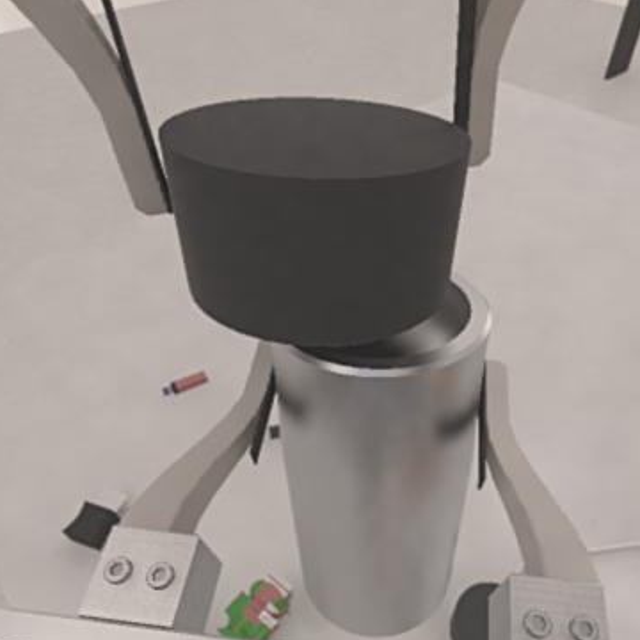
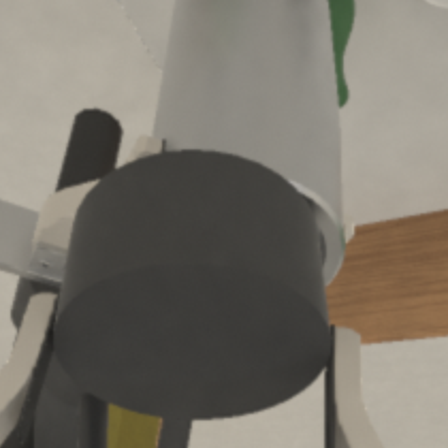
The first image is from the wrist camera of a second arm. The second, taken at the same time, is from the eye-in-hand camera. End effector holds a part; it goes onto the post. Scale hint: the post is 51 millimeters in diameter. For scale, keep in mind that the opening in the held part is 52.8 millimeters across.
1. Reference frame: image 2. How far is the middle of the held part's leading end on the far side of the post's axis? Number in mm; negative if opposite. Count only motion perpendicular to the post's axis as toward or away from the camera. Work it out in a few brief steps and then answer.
Image 2: leading end at (194, 250), post at (241, 256)
Image 1: leading end at (321, 274), post at (379, 303)
Let g be the gap along the axis, d the offset away from image 2's camera, and s the offset to the right in image 2
s ≈ -11.5 mm
In image 2 it looks -1.3 mm out along the axis: 0.73 g + 0.68 d + 0.03 s = -1.3
In image 1 it looks 6.4 mm out along the axis: 0.86 g - 0.49 d + 0.16 s = 6.4
Solving: g = 5.4 mm, d = -7.3 mm
Answer: -7.3
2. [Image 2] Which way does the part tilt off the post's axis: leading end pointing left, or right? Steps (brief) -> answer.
Leading end at (194, 250)
30 mm back along its center line: (191, 355)
If it were straight, that would be at (184, 354)
The difference has a component of 6.9 px right
At about 4.76 px/mm, that's 6.9 / 4.76 = 1.4 mm
Its tail end leans asin(1.4 / 30) = 3° that way, so its leading end points left
Answer: Left
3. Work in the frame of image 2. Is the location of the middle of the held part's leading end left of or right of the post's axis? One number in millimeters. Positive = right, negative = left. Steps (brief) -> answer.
Leading end at (194, 250), post at (241, 256)
Gap along the axis ≈ 5.5 mm
Pushed straight on, it lands at (196, 233)
Its miss has a component of 46.5 px left
Scale that way ≈ 4.06 px/mm
Offset = 46.5 / 4.06 = 11.5 mm
Answer: -11.5
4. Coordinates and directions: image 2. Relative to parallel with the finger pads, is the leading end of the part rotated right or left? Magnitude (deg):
6° left
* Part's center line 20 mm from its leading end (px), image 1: (320, 184)
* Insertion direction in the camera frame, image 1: [0.00, 0.76, 0.65]
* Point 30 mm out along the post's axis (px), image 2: (237, 355)
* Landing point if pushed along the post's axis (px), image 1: (323, 295)
